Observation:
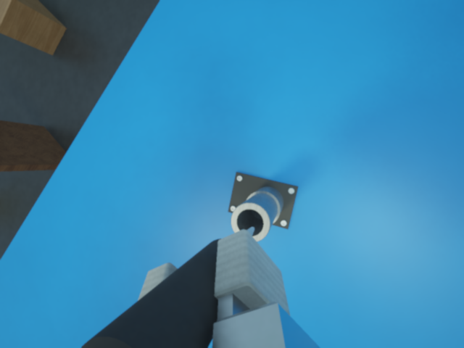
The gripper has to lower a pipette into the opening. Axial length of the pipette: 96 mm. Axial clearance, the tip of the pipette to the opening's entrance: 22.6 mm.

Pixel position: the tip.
(252,228)
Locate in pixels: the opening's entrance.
(249,222)
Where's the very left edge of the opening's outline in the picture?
(236,221)
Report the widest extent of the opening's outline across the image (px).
28 px
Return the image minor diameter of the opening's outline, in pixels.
26 px
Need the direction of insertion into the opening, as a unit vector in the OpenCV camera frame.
[0.30, -0.05, 0.95]
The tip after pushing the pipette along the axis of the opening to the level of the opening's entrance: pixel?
(259,218)
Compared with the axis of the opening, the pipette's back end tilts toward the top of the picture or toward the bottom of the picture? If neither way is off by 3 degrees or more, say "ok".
ok
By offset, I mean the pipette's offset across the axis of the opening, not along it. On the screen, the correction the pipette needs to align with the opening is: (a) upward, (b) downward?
(b) downward
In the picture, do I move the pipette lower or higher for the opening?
Move it lower in the picture.
